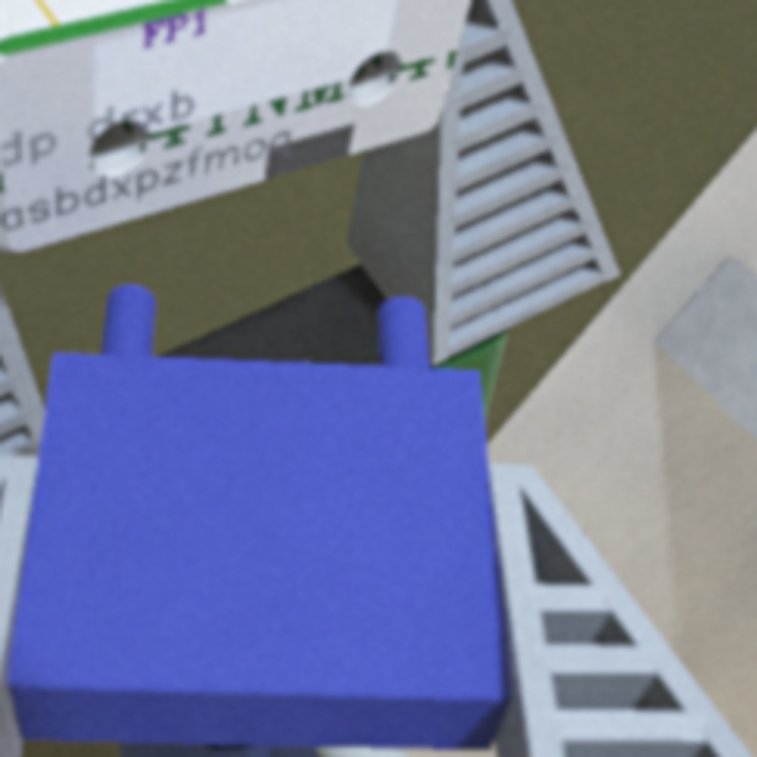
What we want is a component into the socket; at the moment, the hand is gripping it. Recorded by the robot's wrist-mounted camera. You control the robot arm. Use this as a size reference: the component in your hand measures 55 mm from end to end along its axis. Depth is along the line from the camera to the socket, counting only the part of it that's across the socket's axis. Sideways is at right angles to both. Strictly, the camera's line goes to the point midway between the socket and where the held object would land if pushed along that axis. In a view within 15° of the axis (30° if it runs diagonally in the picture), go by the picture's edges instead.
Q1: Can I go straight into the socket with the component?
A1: Not yet. Swing the component's back end 25 degrees right and 18 degrees away from the camera, pivoting on its leading end. Turn it 3 degrees clockwise, as seen from its back end. Move the component 12 mm right and 18 mm toward the camera. Then guide it straight in.

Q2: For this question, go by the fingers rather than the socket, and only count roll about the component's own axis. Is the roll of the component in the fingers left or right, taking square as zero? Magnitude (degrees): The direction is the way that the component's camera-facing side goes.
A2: 2 degrees right
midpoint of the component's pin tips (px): [267, 304]
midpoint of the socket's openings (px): [252, 111]
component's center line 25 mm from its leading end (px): [264, 472]
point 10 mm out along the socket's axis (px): [298, 169]
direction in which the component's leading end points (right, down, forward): [-0.01, -0.80, 0.59]
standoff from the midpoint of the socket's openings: 9 mm
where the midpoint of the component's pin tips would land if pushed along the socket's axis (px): [230, 252]
